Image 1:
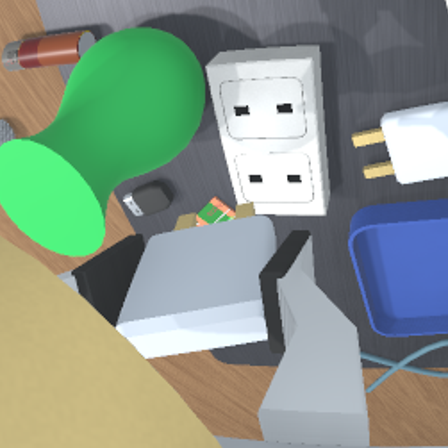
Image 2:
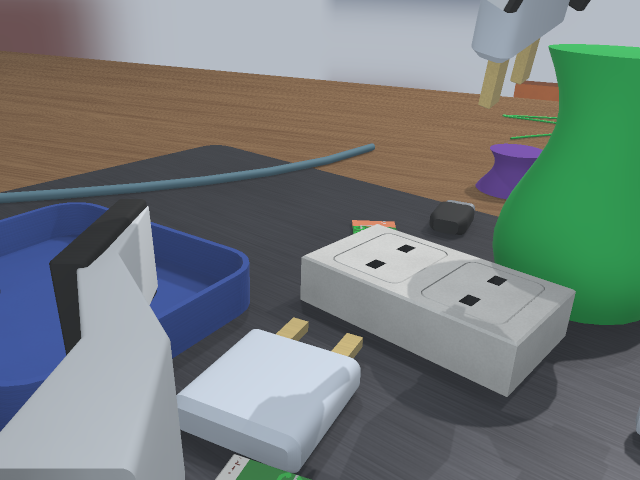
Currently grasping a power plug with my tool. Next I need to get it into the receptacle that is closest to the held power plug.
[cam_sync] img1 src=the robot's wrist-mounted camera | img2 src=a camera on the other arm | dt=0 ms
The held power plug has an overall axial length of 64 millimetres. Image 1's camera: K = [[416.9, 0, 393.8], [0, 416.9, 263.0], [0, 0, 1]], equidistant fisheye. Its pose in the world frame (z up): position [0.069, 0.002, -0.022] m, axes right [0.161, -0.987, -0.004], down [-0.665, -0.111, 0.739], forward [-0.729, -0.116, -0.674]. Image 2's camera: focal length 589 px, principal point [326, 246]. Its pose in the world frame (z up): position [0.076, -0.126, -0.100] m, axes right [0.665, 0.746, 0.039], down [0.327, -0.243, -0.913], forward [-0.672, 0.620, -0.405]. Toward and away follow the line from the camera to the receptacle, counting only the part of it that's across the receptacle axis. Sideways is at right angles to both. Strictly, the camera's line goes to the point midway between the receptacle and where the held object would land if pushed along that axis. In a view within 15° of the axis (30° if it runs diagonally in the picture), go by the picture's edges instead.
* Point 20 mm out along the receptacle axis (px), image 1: [251, 129]
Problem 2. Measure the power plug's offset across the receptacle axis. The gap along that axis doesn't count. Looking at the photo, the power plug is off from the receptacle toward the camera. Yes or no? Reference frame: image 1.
No
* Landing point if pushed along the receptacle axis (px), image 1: [264, 117]
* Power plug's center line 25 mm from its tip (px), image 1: [208, 250]
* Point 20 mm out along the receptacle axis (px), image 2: [492, 241]
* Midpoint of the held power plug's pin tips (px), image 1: [216, 213]
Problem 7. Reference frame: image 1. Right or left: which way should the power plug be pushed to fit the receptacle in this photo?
It should be pushed to the left.
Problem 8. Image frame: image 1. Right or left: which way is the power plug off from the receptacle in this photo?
It's off to the right.
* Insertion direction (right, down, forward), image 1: [0.00, -0.74, 0.67]
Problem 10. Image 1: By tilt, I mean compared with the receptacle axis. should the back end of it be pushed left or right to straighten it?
left
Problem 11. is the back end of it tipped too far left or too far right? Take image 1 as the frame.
right
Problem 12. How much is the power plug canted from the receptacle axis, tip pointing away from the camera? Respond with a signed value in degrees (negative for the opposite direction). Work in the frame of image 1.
18
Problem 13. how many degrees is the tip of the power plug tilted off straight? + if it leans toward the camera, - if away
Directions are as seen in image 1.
-18°
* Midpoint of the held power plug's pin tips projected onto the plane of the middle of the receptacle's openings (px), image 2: [473, 286]
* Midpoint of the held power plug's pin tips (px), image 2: [504, 92]
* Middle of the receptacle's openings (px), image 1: [262, 109]
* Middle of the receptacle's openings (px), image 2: [483, 290]
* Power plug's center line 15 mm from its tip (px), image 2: [515, 48]
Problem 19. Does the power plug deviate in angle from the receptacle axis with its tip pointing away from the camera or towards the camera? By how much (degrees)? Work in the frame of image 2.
18° away
